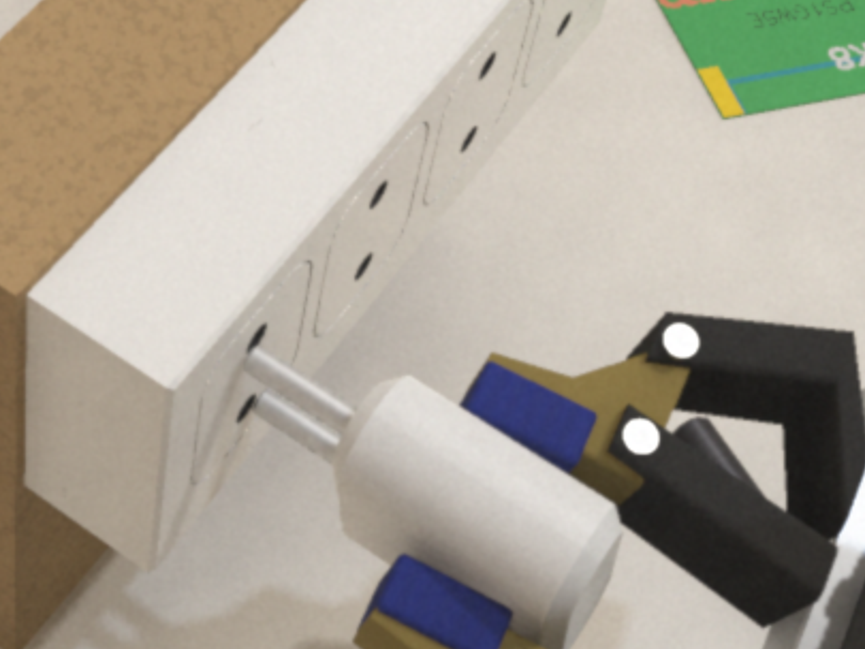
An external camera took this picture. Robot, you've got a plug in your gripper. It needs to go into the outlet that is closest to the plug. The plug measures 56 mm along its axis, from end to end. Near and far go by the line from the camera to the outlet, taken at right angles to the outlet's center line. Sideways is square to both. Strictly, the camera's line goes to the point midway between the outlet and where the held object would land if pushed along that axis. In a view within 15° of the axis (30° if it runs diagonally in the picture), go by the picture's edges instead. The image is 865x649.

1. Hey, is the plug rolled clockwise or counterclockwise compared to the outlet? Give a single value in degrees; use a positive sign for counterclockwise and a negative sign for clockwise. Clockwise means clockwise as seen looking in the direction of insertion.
16
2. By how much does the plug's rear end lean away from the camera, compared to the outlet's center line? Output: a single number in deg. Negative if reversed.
0
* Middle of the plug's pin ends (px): (254, 378)
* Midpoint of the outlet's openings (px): (251, 374)
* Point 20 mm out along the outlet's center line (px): (366, 449)
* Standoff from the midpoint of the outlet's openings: 1 mm
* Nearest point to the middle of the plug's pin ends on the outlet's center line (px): (257, 378)
